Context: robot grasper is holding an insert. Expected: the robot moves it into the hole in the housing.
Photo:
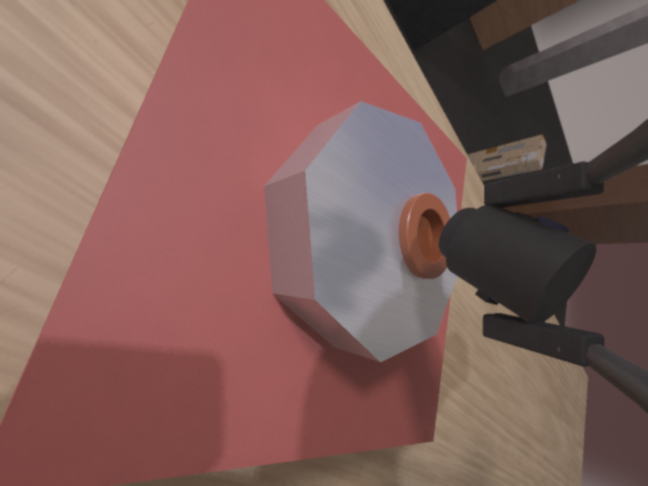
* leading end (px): [457, 232]
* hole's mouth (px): [432, 235]
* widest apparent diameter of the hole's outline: 53 px
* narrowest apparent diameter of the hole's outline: 28 px
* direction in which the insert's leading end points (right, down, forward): [-0.49, -0.45, 0.74]
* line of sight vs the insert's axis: 60 deg
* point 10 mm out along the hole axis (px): [458, 233]
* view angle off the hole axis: 60 deg
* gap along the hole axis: 15 mm
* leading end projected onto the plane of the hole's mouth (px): [418, 235]
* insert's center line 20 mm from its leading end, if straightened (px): [528, 226]
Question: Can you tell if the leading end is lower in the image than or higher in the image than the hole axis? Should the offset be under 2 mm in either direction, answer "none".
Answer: none
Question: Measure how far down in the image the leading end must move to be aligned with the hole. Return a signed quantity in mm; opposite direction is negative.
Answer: +1
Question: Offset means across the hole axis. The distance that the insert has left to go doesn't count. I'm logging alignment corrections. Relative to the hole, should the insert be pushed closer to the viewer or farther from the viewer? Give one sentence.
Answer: It should be pushed farther from the viewer.
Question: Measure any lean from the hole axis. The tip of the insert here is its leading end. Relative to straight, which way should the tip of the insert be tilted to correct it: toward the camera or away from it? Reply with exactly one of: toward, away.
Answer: toward
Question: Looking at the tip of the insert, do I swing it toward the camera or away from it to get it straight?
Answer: Toward
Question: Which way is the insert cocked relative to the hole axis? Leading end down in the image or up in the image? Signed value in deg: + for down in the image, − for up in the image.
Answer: -29
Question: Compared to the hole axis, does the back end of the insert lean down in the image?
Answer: yes
